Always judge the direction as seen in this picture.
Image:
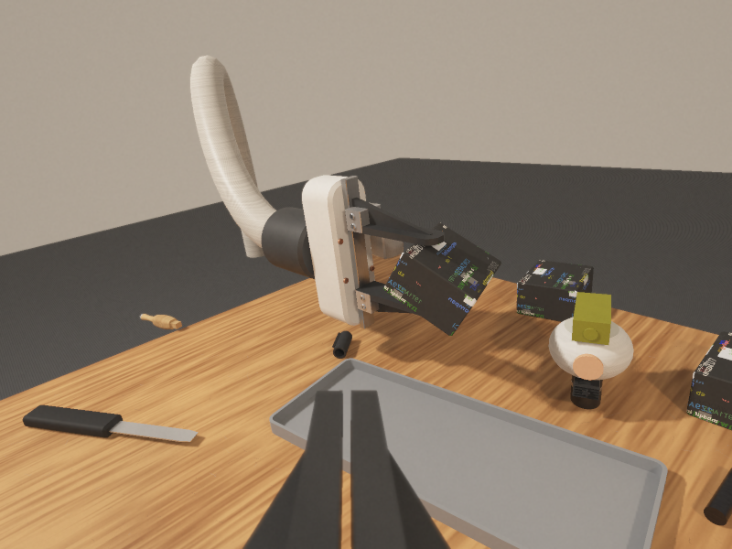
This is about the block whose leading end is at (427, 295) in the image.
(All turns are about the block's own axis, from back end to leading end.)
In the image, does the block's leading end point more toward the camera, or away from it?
Toward

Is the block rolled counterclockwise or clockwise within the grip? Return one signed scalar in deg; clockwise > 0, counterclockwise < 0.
31

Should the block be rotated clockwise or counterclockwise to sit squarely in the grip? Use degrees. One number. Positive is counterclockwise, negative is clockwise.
31
